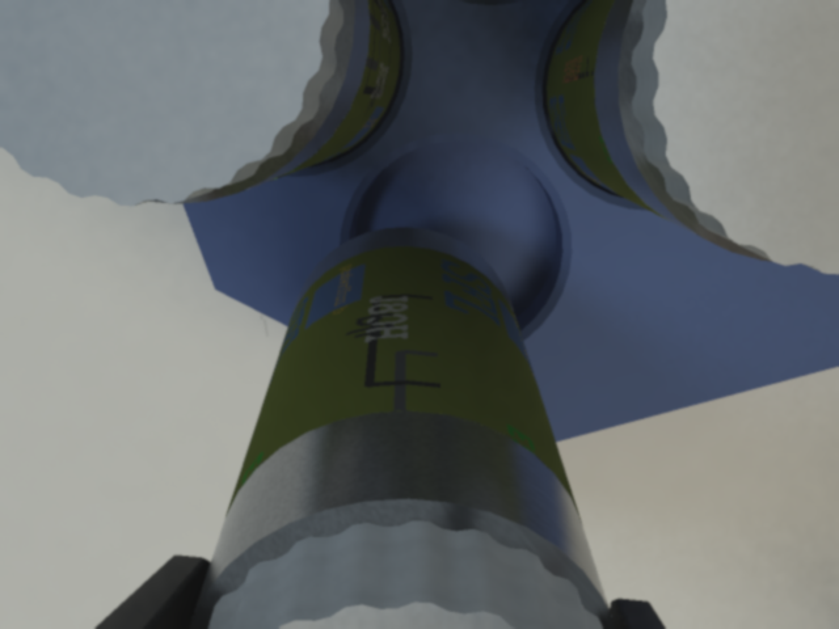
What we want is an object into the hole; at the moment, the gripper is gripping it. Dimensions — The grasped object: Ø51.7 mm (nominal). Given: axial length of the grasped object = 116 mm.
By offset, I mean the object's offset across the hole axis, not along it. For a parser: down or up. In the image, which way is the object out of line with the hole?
down
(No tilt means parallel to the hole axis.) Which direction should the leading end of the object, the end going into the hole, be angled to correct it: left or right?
right
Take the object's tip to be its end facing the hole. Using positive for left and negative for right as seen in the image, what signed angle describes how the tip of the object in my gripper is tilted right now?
3°
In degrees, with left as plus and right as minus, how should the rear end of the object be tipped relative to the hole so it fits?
+3°
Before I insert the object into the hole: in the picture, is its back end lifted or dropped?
Dropped
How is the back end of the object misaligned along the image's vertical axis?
Tilted down
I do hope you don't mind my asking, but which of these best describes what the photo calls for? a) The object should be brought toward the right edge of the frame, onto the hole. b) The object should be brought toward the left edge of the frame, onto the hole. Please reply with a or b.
a
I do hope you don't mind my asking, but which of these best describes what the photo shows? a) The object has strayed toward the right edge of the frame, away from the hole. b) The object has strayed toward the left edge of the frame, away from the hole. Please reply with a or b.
b
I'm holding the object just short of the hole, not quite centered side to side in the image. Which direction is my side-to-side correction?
Rightward.
